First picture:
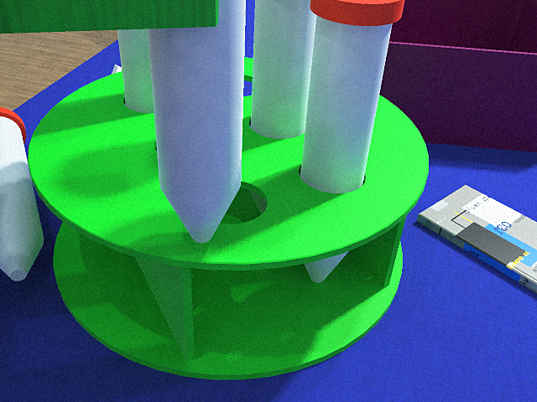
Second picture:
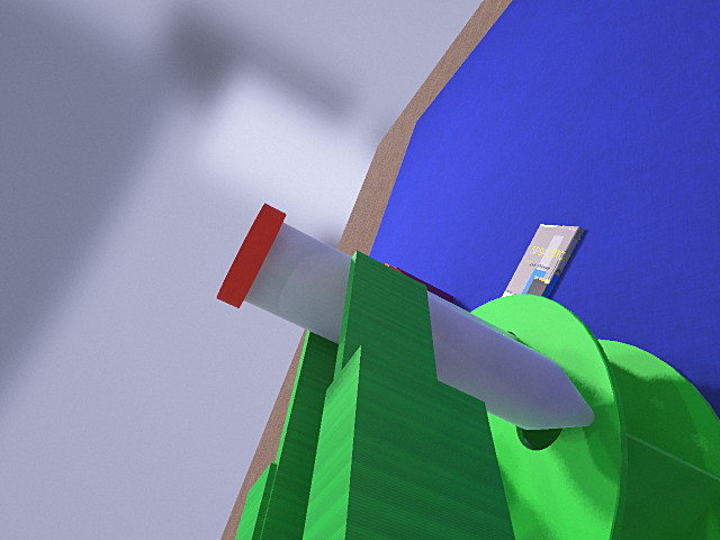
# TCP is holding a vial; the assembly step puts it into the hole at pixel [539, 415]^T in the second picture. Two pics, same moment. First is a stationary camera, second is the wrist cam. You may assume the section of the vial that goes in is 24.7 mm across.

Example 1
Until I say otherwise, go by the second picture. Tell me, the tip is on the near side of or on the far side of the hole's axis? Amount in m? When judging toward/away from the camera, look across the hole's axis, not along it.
near side, 0.0214 m

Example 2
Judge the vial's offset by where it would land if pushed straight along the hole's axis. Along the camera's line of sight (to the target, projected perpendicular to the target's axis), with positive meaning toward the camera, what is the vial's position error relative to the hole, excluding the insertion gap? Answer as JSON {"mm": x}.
{"mm": 21.4}
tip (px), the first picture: (202, 237)
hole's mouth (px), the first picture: (231, 200)
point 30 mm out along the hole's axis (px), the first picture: (232, 127)
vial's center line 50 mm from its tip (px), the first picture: (198, 98)
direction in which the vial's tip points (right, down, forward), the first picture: [-0.05, 0.80, 0.59]
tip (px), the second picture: (586, 417)
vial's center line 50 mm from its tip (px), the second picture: (467, 359)
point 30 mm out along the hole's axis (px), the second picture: (476, 386)
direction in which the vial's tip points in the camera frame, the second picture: [0.87, 0.44, 0.22]
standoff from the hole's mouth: 0.0002 m
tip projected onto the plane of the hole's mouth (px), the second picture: (587, 417)
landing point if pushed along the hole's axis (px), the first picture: (202, 237)
